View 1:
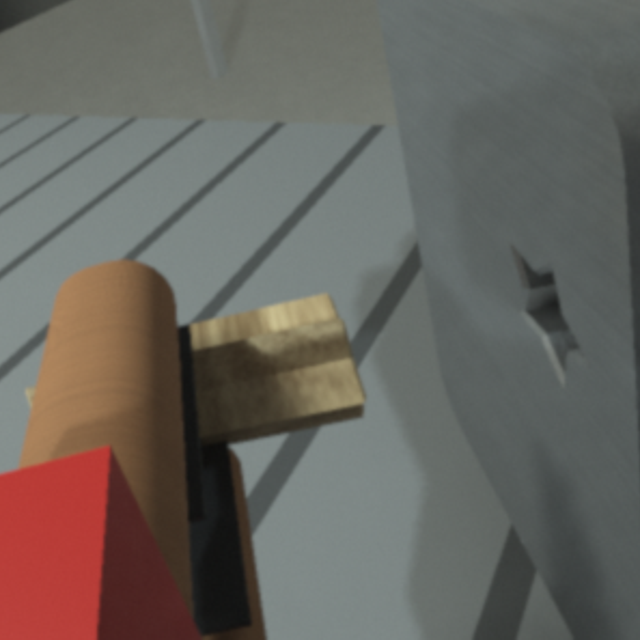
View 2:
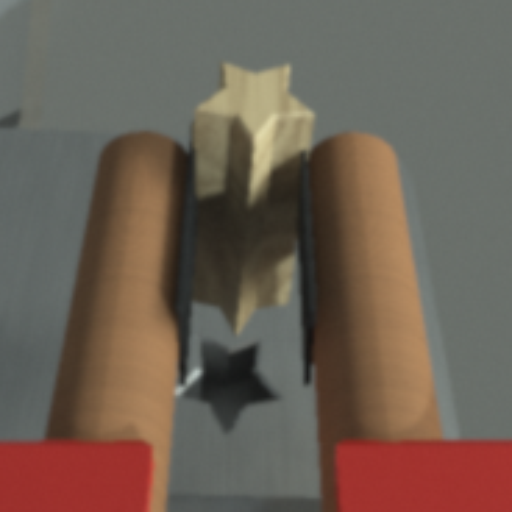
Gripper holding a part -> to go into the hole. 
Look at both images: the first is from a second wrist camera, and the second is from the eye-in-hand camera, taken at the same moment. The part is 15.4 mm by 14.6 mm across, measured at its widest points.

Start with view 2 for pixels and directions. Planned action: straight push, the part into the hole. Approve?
Yes. It's lined up and straight, so push it straight in.

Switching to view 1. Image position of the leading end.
(349, 354)

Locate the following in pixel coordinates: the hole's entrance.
(544, 313)

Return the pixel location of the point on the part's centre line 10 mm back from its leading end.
(270, 371)

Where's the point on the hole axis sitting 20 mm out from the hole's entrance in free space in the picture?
(377, 349)

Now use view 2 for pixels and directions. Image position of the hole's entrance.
(228, 378)

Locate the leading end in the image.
(237, 288)

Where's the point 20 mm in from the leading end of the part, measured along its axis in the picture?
(245, 198)

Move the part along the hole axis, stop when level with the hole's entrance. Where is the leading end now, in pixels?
(228, 378)

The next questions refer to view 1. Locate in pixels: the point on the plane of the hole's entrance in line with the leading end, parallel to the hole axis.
(544, 312)

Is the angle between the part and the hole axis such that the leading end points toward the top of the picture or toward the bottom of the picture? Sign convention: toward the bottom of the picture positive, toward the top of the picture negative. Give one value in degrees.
0
